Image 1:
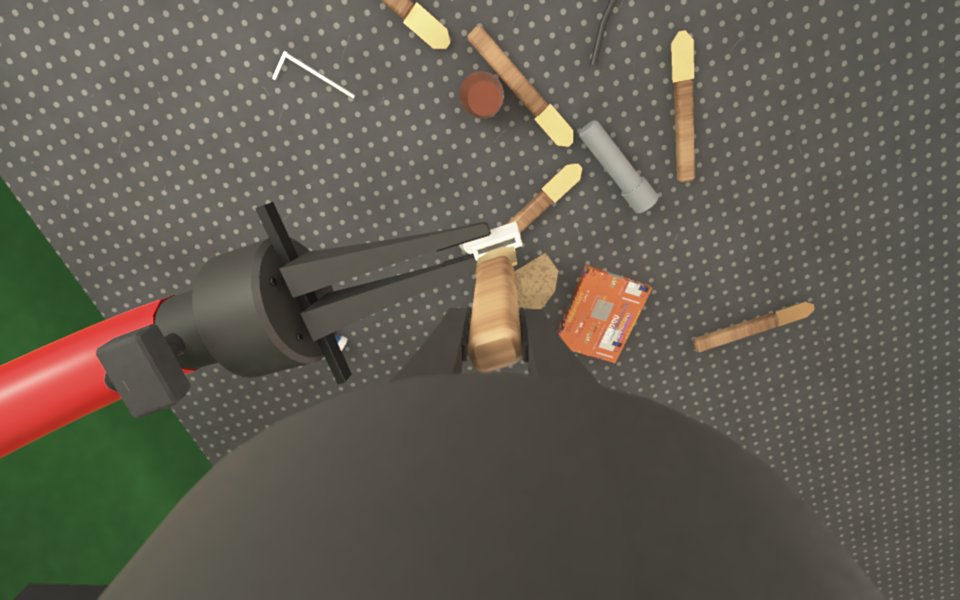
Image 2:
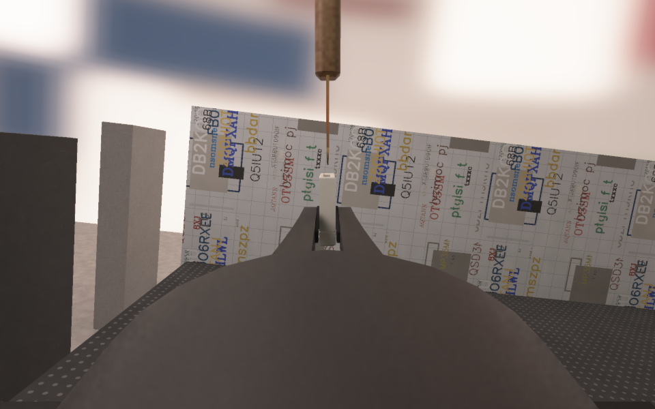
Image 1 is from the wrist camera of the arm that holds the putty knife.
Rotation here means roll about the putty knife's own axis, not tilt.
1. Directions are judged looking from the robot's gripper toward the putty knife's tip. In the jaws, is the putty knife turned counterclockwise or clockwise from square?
Counterclockwise

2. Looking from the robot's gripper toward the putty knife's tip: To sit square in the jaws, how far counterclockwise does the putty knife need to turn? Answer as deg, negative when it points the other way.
-19.2

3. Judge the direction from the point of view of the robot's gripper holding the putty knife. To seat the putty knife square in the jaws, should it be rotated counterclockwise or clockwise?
Clockwise

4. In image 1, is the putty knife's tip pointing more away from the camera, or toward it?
Away

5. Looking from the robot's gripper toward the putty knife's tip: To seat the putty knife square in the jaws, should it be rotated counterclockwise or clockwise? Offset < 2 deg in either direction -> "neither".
Clockwise
